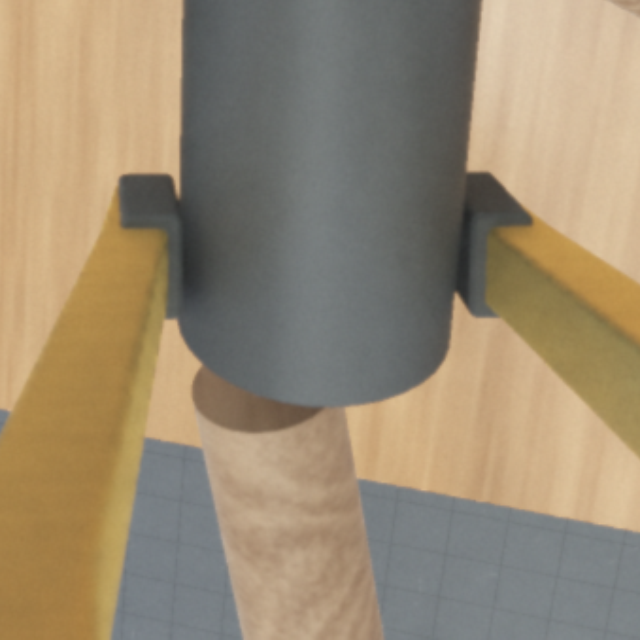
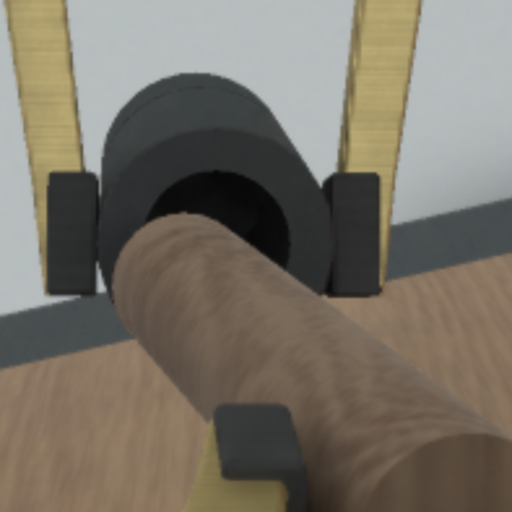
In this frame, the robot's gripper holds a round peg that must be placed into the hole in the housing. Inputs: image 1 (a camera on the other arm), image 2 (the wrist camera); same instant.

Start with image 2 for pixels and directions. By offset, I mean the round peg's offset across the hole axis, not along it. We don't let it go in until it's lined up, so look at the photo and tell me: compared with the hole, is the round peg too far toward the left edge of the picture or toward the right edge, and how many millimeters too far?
Toward the left edge, 5.0 mm

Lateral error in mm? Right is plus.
-5.0 mm

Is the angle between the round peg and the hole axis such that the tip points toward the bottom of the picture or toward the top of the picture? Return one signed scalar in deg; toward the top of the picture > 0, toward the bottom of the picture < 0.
1

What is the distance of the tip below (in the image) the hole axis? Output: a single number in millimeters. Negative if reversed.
3.2

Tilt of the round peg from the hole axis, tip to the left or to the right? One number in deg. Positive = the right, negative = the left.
-11
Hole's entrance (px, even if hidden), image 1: (311, 322)
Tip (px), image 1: (264, 382)
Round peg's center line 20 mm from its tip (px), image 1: (288, 506)
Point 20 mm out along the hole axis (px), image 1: (304, 457)
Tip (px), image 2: (182, 283)
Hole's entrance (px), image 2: (215, 244)
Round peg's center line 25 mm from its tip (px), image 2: (228, 326)
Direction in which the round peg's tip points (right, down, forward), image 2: [-0.19, -0.12, 0.97]
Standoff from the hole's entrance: 11.1 mm
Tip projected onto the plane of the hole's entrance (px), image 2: (179, 267)
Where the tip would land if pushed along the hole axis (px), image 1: (267, 307)
